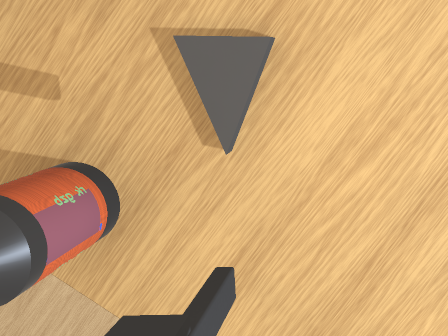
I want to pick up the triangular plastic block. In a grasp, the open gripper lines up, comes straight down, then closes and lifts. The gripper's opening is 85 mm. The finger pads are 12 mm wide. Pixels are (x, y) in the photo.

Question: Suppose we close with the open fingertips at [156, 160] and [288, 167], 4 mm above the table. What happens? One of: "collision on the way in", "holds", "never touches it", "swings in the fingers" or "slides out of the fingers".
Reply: never touches it
